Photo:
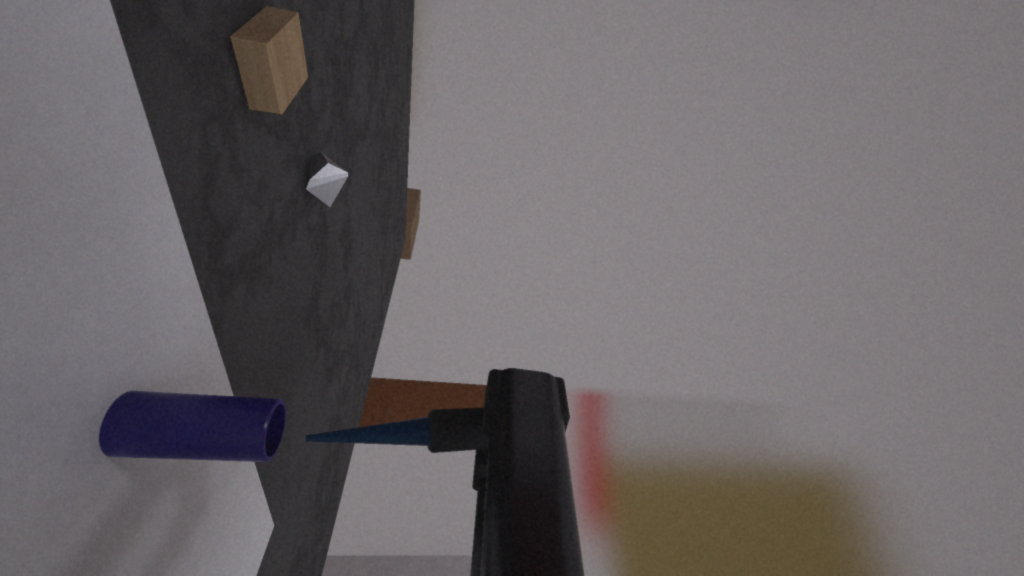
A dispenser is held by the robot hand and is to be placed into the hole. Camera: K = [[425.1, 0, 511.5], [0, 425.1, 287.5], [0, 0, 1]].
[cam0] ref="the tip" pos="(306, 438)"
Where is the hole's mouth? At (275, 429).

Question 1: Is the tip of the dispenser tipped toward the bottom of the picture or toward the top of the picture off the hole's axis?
Down
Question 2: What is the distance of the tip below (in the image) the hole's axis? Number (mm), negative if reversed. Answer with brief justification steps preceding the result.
Tip at (306, 438), hole at (275, 429)
Gap along the axis ≈ 7.9 mm
Pushed straight in, it lands at (272, 436)
Its miss has a component of 7.3 px toward the bottom of the picture
Scale that way ≈ 4.26 px/mm
Offset = 7.3 / 4.26 = 1.7 mm
=> 1.7
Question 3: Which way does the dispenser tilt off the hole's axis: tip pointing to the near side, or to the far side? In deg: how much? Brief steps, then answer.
If it were straight, the dispenser would be seen about 76° from end-on
It's seen about 83° from end-on
Its back end leans 83 - 76 = 7° to the far side, so its tip points to the near side
=> 7° to the near side
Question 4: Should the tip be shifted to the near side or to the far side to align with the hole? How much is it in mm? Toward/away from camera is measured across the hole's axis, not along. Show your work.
Tip at (306, 438), hole at (275, 429)
Gap along the axis ≈ 7.9 mm
Pushed straight in, it lands at (272, 436)
Its miss has a component of 1.6 px to the near side
Scale that way ≈ 1.29 px/mm
Offset = 1.6 / 1.29 = 1.2 mm
=> 1.2 mm to the far side
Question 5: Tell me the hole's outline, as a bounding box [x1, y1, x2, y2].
[265, 404, 285, 456]
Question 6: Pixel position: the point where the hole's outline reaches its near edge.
(267, 429)
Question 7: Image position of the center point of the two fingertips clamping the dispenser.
(517, 415)
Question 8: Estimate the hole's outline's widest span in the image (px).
54
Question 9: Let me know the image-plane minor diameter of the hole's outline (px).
16
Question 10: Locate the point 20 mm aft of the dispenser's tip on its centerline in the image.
(387, 433)
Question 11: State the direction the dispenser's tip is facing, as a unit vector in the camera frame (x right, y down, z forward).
[-0.95, -0.04, -0.30]
